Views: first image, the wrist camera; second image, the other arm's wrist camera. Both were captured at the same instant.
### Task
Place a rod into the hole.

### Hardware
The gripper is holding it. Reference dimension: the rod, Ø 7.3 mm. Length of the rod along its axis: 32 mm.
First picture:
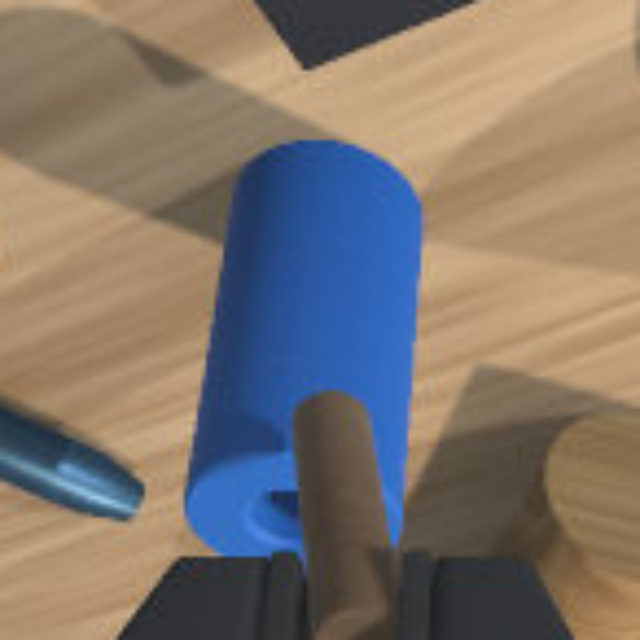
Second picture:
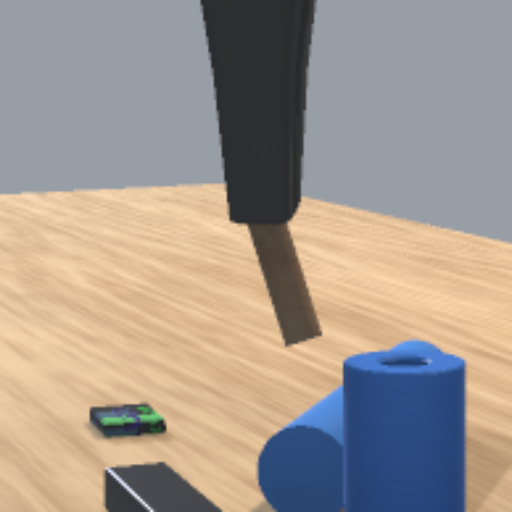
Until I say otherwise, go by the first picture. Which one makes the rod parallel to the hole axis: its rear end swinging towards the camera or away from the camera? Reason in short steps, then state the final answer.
If it were straight, the rod would be seen about 51° from end-on
It's seen about 32° from end-on
Its rear end leans 51 - 32 = 19° towards the camera, so its leading end points away from the camera
=> Away

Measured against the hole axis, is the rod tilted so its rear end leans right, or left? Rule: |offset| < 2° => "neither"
Right

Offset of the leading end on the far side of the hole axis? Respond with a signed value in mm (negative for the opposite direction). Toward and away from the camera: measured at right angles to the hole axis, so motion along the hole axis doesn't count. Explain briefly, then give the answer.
The first picture: leading end at [330, 424], hole at [293, 521]
The second picture: leading end at [304, 340], hole at [404, 361]
Let g be the gap along the axis, d the offset away from the first picture's camera, and s the offset to the right in the first picture
s ≈ 2.6 mm
In the first picture it looks -9.3 mm out along the axis: 0.82 g + 0.57 d - 0.01 s = -9.3
In the second picture it looks -18.7 mm across the axis (right is positive): 0.97 d + 0.23 s = -18.7
Solving: g = 2.5 mm, d = -19.9 mm
=> -19.9

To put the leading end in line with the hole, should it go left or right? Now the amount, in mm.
2.6 mm left
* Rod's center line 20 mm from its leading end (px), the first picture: [348, 553]
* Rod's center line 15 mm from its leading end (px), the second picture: [280, 264]
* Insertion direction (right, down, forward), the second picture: [0.01, 0.99, 0.17]
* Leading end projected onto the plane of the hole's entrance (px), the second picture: [304, 353]
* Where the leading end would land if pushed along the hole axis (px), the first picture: [333, 403]
